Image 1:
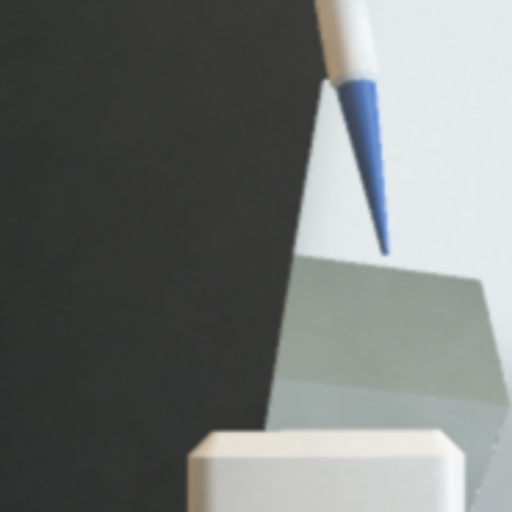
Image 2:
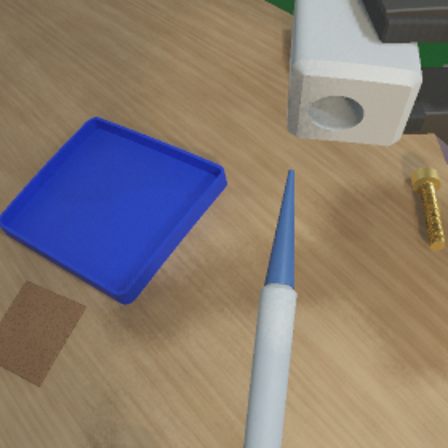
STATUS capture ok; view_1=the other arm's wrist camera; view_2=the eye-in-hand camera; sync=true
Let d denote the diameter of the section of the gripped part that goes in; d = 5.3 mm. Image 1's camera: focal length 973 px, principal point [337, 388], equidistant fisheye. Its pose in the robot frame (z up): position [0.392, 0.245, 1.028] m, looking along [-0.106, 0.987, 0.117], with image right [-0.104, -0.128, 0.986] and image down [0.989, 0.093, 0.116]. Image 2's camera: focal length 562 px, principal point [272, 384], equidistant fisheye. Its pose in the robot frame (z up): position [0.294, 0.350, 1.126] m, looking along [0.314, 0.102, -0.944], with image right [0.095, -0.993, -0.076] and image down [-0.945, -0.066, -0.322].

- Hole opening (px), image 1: [318, 432]
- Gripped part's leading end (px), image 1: [385, 254]
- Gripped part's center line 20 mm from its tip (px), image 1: [359, 105]
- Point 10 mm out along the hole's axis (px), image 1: [318, 342]
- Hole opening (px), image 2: [336, 113]
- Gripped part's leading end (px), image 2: [291, 170]
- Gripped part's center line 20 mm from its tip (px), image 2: [280, 272]
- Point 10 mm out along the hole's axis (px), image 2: [336, 149]
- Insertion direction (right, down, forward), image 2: [0.05, -0.98, 0.21]
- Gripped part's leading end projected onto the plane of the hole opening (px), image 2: [294, 85]
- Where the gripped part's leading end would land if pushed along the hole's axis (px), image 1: [387, 432]

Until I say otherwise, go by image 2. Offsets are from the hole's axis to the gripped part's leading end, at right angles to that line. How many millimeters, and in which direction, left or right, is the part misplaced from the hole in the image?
9 mm, left

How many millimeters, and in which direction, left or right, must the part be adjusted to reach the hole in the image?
9 mm, right

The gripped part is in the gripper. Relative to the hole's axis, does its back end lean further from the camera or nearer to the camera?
Further

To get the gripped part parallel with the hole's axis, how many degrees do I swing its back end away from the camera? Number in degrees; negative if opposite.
-8

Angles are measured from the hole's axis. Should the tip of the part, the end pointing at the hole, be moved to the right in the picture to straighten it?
No

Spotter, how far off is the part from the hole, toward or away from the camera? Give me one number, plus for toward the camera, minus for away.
+9 mm

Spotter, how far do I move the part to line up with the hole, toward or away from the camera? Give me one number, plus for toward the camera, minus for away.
-9 mm
